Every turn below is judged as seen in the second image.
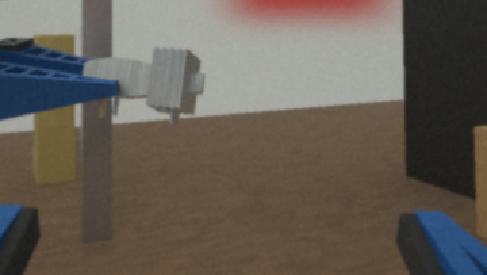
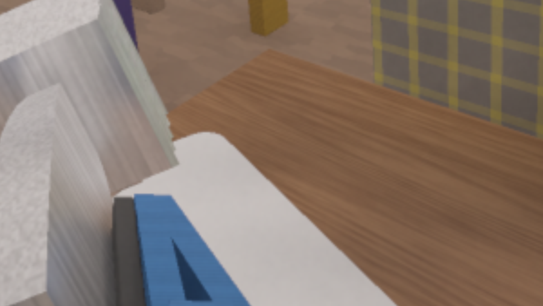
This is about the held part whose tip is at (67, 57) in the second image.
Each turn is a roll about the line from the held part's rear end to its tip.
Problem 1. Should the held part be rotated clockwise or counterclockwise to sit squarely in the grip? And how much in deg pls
Clockwise, 26 degrees
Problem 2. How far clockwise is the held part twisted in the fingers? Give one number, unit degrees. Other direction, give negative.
-26
